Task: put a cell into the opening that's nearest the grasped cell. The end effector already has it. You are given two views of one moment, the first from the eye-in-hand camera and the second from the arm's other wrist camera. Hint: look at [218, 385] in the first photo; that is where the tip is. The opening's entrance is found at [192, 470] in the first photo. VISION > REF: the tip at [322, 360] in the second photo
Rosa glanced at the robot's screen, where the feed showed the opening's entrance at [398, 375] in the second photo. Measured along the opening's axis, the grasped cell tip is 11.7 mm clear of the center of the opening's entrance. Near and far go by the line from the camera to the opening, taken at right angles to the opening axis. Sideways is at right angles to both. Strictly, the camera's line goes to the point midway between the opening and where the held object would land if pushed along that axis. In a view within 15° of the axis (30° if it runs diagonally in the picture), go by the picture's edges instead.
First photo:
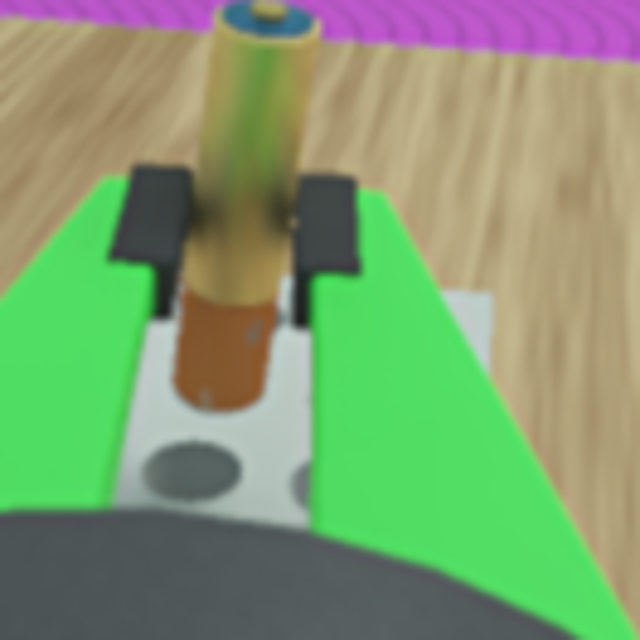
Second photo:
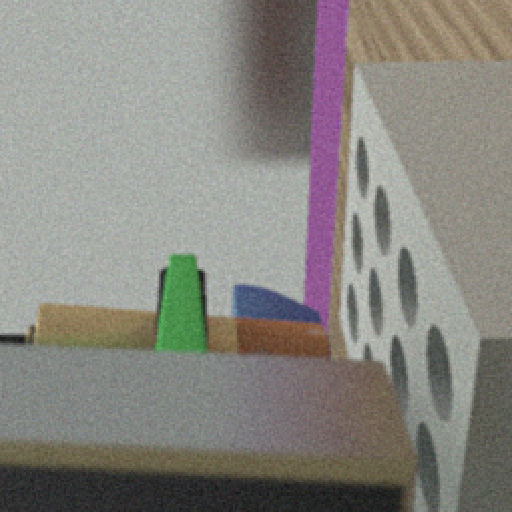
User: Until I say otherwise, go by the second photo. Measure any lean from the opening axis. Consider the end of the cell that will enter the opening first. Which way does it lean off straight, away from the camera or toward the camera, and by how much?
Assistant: Away from the camera, 7.4°
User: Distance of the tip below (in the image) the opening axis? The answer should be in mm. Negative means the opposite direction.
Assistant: -2.0
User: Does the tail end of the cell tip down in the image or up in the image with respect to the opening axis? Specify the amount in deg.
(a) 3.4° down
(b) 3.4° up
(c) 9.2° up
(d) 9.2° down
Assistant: b
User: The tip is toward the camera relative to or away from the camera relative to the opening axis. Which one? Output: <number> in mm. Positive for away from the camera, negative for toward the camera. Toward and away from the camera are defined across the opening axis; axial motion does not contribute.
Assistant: -2.6
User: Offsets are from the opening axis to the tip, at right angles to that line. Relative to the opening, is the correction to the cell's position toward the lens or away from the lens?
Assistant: Away from the lens
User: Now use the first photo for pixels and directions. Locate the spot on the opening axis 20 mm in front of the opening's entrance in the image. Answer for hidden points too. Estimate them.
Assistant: [189, 313]
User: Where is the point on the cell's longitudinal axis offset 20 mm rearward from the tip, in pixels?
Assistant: [239, 228]
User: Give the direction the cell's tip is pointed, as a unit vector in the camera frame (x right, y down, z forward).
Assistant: [-0.11, 0.91, 0.39]
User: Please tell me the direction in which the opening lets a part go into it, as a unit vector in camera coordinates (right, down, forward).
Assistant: [0.01, 0.95, 0.33]
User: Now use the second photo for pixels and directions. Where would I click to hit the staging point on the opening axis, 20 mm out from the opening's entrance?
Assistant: [267, 373]
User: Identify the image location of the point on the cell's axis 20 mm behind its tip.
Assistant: [192, 350]
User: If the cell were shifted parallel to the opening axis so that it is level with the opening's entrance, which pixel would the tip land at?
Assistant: [400, 361]
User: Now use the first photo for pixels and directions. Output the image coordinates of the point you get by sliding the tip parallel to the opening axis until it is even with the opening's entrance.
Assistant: [219, 476]
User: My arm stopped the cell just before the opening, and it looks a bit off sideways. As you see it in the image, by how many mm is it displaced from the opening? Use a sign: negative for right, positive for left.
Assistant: -3.0 mm
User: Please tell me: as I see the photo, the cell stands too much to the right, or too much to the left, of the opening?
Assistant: Too much to the right
